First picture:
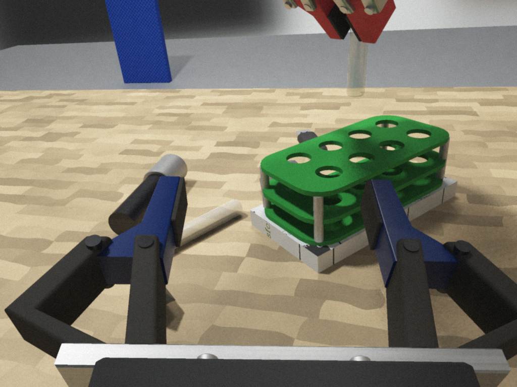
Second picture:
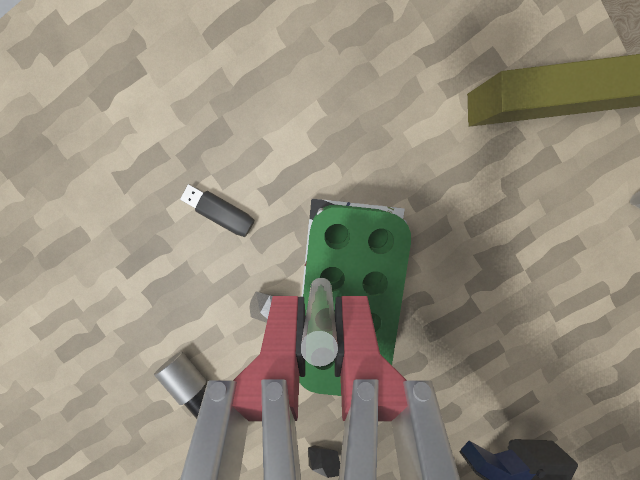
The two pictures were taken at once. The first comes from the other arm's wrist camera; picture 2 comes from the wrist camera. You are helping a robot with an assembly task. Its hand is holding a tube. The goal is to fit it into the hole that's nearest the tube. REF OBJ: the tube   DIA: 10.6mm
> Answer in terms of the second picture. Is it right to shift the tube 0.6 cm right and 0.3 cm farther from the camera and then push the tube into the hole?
Not yet. Tilt the tube's back end 2.7 degrees farther from the camera, pivoting on its tip. Then make that move, and slide it straight in.
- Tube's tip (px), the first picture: [355, 94]
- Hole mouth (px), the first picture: [359, 134]
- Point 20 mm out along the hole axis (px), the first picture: [361, 102]
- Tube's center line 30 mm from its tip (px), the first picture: [358, 43]
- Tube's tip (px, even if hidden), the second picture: [321, 287]
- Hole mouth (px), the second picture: [332, 279]
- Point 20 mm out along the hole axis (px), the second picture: [333, 290]
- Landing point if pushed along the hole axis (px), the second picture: [321, 275]
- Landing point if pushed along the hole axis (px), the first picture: [354, 130]
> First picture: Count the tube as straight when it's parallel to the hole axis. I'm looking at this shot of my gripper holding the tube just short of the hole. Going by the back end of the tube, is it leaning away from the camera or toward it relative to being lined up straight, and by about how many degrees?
Away from the camera, 2.1°
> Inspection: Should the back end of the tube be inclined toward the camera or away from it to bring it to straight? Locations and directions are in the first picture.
The back end should be inclined 2.1° toward the camera.
